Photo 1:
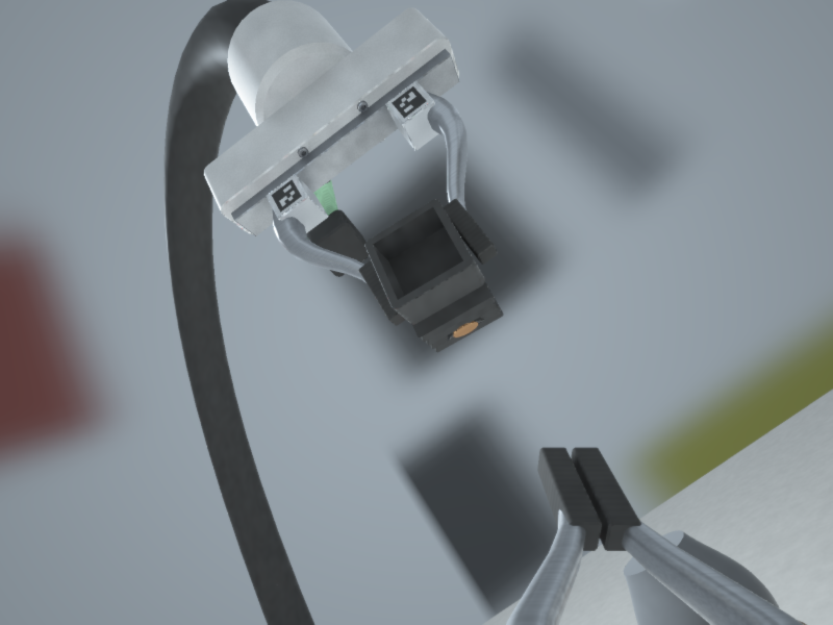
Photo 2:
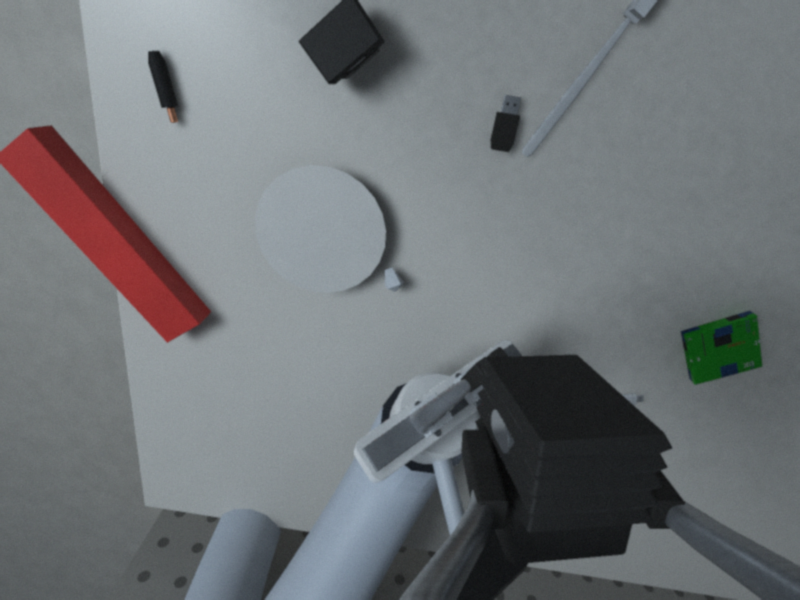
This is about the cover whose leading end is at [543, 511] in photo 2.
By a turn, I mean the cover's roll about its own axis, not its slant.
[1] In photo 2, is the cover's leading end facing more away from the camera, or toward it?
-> Away
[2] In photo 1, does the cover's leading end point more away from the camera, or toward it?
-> Toward
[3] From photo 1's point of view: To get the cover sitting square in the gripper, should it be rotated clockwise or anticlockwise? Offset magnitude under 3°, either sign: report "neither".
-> Anticlockwise
